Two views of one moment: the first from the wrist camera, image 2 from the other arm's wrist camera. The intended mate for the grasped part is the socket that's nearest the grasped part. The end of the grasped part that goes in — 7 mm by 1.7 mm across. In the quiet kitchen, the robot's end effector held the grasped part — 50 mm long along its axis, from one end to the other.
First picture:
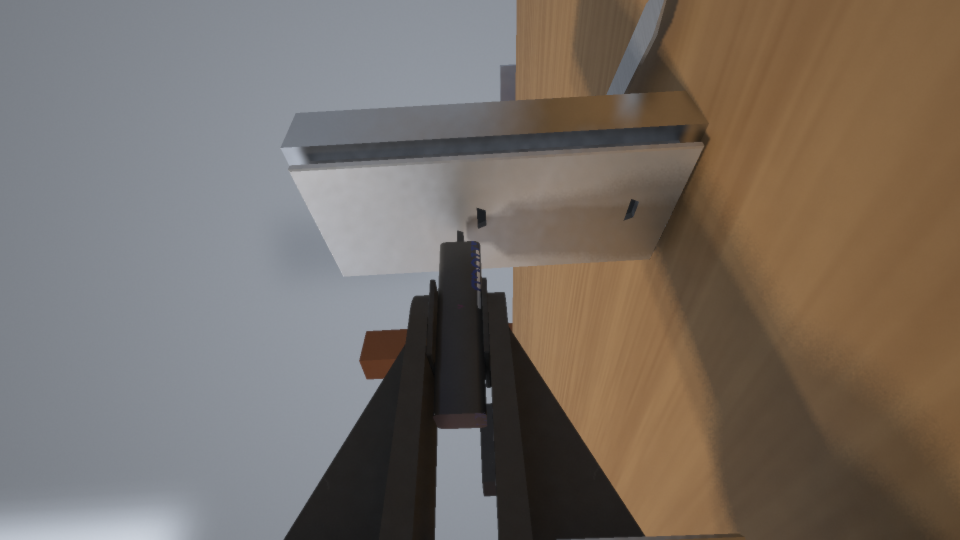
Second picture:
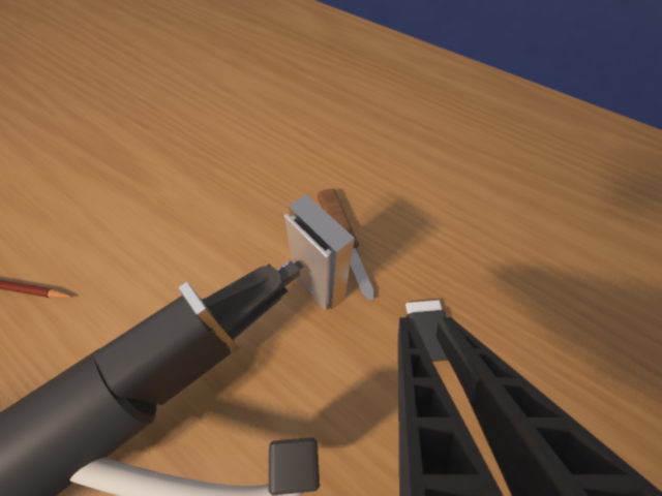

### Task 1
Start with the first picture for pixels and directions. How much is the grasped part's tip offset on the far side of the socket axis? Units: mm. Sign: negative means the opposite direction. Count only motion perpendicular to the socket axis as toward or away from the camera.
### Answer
5
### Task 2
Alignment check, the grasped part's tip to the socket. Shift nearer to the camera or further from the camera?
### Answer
Nearer
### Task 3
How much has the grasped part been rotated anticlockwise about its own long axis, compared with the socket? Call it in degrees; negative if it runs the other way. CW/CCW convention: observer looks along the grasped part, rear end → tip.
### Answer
0.0
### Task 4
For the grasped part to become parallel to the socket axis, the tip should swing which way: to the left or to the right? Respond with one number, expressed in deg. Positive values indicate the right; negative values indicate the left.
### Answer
-0.9
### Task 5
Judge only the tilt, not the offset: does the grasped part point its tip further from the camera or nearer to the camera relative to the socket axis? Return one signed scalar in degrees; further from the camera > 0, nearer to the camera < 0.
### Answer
-1.9
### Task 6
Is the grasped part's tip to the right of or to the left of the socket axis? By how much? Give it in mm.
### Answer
Left, 6 mm
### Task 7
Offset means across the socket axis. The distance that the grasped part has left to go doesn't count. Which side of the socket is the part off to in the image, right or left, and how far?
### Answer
Left, 6 mm
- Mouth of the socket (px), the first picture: (481, 218)
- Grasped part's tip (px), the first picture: (461, 238)
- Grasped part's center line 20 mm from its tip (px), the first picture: (461, 298)
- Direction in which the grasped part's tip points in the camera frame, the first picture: [-0.03, -0.81, 0.58]
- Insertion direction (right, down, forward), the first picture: [-0.04, -0.79, 0.61]
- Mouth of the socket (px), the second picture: (308, 269)
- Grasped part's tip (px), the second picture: (301, 263)
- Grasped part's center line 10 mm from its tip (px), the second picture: (291, 271)
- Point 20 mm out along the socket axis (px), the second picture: (288, 285)
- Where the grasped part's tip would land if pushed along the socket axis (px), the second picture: (304, 261)
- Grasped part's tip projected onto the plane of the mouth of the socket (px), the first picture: (461, 230)
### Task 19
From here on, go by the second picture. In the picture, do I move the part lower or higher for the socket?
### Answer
Move it lower in the picture.
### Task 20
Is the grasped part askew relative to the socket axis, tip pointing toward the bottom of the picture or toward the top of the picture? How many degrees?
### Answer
Down, 2.1°
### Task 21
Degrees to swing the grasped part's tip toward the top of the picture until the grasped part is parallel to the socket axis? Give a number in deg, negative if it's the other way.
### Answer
2.1
